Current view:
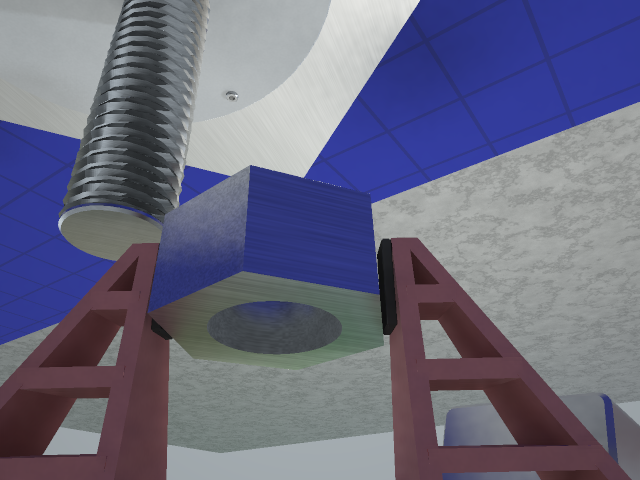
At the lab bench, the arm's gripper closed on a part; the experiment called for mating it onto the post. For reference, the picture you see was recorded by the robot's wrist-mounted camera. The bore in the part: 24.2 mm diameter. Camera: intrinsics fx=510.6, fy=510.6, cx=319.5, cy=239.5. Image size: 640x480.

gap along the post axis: 3.2 mm
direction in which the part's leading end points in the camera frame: [-0.02, -0.84, 0.54]
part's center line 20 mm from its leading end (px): [275, 328]
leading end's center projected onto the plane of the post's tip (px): [278, 222]
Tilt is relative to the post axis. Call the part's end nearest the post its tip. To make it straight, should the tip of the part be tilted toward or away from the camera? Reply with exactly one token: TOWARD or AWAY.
TOWARD
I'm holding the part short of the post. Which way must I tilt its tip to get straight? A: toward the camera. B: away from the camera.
A
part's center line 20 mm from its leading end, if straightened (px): [274, 330]
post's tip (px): [116, 238]
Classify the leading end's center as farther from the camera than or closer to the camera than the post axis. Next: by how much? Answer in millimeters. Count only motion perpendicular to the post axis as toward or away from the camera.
closer, 15.3 mm
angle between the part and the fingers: 11°
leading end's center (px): [278, 235]
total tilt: 2°
